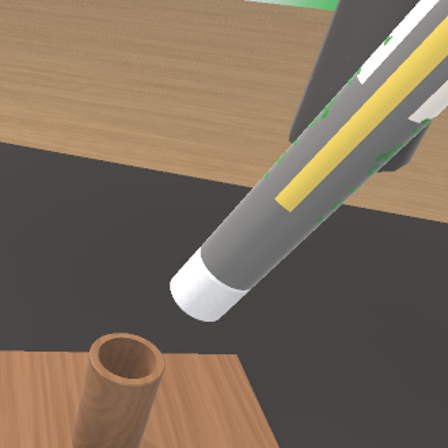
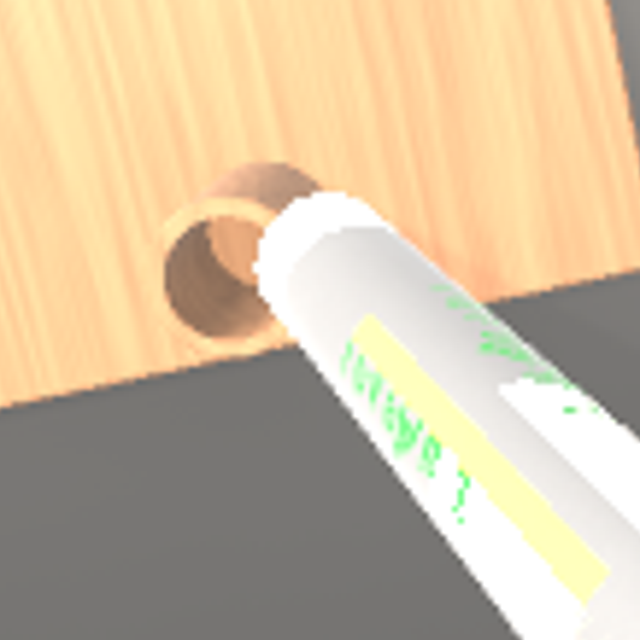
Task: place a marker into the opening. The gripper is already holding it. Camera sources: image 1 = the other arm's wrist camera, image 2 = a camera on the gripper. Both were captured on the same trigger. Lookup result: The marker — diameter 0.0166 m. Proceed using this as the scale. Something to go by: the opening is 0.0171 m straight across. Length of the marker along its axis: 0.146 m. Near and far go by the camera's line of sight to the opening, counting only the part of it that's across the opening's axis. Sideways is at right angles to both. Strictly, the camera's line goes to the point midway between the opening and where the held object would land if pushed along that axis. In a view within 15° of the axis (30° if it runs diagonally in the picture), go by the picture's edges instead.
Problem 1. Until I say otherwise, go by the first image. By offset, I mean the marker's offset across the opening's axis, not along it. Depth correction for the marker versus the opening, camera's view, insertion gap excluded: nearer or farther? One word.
nearer
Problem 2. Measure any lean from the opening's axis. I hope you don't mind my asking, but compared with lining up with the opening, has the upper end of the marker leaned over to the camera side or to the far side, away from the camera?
Camera side
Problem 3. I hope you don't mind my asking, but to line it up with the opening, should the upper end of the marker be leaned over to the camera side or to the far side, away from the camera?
Far side
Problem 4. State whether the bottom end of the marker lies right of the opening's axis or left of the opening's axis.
Right
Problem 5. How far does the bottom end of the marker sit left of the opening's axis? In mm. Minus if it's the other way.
-13.0
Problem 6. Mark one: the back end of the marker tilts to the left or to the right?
right
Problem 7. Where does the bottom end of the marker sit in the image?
(194, 299)
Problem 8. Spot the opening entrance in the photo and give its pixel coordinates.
(127, 357)
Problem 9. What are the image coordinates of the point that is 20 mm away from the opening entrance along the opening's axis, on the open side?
(141, 305)
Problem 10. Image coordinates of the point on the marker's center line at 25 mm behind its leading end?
(255, 237)
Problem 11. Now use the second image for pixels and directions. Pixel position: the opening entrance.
(228, 279)
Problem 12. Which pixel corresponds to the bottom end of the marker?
(323, 259)
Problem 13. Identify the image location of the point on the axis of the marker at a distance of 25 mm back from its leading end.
(383, 323)
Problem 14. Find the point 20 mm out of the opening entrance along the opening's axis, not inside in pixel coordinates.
(203, 310)
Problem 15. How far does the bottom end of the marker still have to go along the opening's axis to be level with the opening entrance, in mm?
19.9 mm
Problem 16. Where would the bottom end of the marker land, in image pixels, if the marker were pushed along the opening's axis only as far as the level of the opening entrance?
(336, 232)
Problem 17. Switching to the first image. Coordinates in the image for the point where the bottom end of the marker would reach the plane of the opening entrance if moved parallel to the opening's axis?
(176, 351)
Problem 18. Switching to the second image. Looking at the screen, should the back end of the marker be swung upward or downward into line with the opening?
upward
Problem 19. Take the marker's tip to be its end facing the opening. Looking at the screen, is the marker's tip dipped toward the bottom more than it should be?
No
